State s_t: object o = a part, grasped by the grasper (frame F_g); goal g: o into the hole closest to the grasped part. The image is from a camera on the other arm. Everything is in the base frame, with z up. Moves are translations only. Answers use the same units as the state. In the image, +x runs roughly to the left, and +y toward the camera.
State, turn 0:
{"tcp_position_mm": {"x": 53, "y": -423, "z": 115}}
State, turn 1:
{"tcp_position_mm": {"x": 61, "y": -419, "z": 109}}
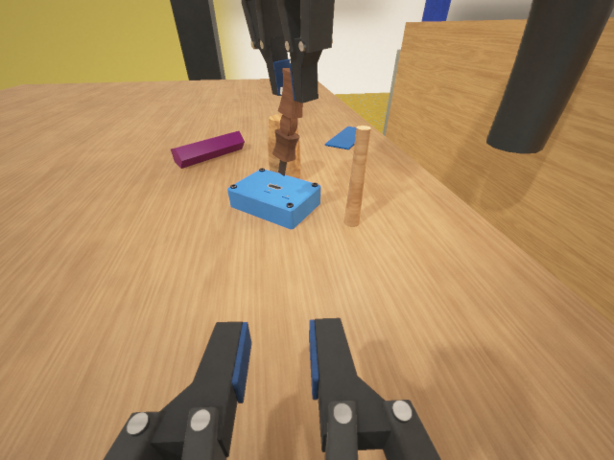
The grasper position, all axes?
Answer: {"x": 61, "y": -419, "z": 109}
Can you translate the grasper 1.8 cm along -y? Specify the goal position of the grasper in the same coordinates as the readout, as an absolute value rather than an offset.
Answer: {"x": 61, "y": -437, "z": 109}
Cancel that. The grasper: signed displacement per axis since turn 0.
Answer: {"x": 8, "y": 4, "z": -6}
